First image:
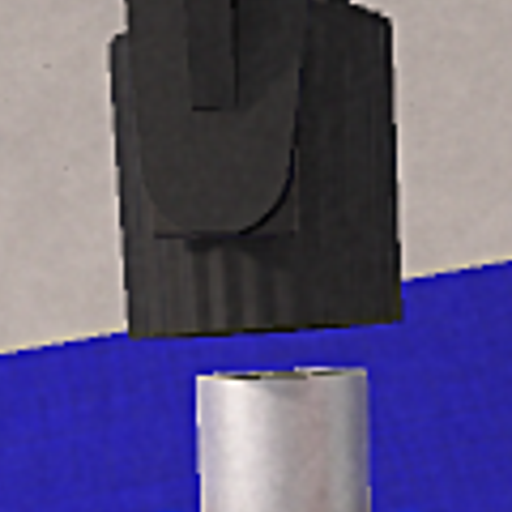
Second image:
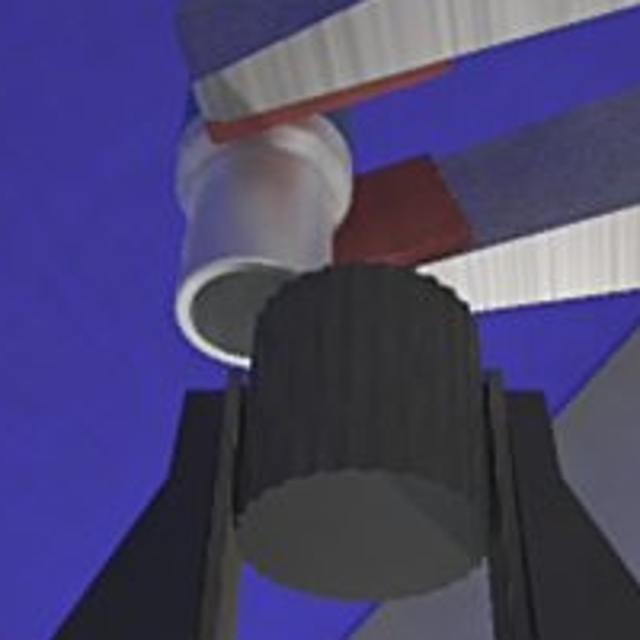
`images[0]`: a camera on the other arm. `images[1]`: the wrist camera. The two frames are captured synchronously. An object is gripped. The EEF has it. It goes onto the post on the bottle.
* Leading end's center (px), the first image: [264, 330]
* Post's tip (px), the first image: [281, 372]
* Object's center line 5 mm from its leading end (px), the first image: [261, 266]
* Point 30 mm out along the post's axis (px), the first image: [269, 11]
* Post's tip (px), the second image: [252, 317]
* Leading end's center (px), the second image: [366, 343]
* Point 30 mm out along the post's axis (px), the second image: [229, 584]
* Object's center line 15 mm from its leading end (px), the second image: [364, 471]
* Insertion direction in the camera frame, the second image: [0.00, -0.82, 0.58]
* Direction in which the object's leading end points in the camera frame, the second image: [0.01, -0.83, 0.56]
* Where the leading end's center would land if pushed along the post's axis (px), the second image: [366, 316]
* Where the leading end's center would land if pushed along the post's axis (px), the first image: [266, 375]
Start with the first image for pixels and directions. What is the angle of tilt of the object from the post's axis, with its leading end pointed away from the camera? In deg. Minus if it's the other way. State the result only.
-0.9
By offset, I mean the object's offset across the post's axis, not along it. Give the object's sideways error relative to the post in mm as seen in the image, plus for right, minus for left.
-1 mm
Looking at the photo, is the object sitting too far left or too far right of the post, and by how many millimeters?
Too far left, 1 mm
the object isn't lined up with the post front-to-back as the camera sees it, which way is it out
forward, toward the camera
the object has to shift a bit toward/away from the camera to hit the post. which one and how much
away, 11 mm
